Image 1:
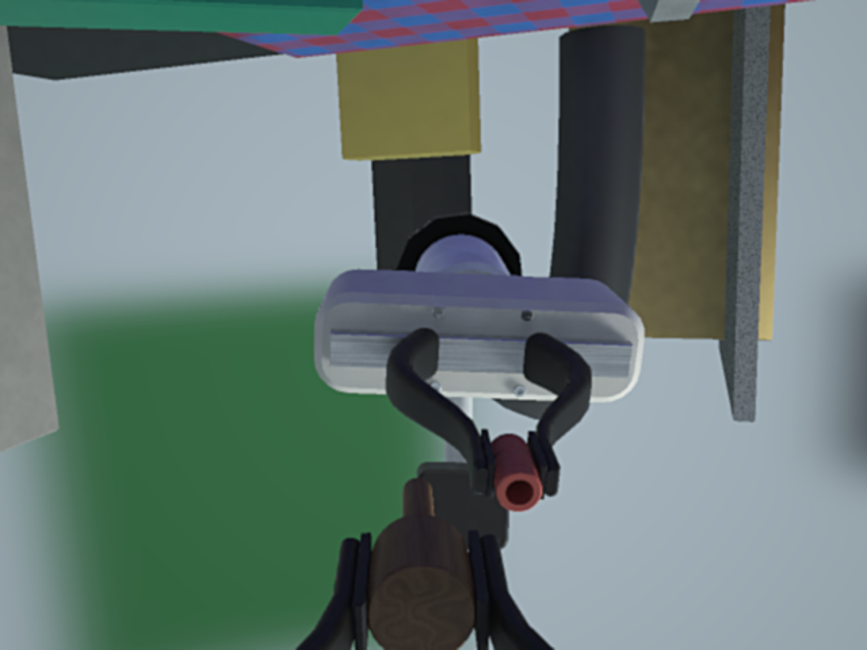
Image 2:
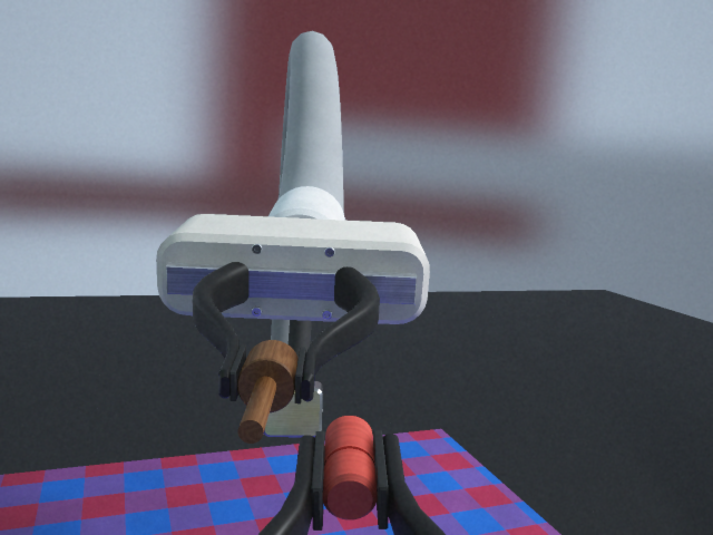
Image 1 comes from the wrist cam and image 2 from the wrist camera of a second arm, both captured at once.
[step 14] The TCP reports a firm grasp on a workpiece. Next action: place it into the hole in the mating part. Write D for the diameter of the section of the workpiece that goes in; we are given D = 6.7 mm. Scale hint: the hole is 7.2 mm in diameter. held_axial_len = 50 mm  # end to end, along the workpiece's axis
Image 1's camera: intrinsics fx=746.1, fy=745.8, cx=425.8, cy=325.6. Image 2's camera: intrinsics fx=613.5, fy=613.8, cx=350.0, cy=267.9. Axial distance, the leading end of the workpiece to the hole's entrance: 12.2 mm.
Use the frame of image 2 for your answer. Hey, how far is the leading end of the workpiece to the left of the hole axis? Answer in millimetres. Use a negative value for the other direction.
+24.7

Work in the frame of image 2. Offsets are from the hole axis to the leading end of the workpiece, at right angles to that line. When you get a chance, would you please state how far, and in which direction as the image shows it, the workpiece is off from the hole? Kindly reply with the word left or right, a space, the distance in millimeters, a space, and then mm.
left 24.7 mm

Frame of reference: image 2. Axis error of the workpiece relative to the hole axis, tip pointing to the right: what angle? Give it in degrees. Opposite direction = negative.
-1

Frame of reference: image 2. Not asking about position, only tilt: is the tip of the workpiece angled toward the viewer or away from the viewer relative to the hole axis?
toward

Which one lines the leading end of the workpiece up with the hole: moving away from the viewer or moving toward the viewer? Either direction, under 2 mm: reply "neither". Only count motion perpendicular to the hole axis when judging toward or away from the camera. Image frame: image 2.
toward

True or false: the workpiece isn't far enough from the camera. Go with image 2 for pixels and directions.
False

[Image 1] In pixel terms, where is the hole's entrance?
(519, 492)

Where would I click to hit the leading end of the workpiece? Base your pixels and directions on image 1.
(417, 491)

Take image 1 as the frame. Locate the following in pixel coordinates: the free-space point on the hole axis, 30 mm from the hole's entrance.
(539, 563)

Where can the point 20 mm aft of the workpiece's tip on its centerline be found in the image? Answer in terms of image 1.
(418, 531)

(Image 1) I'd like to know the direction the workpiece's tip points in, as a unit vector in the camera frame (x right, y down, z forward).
[-0.03, -0.19, 0.98]

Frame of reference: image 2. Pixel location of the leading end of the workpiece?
(250, 431)

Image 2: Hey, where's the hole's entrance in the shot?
(349, 435)

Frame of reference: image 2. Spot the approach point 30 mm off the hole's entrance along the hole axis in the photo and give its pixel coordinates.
(348, 378)

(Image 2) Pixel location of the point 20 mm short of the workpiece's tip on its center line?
(261, 400)

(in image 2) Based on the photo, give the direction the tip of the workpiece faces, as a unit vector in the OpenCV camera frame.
[0.01, 0.20, -0.98]

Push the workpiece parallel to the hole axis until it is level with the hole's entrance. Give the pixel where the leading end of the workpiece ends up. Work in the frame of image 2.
(243, 459)

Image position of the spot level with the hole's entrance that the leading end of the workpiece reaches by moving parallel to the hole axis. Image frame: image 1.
(416, 466)

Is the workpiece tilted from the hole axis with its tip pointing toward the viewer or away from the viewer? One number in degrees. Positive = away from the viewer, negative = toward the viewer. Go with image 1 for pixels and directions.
+5

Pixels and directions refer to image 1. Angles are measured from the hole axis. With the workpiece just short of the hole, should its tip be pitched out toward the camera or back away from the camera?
Out toward the camera
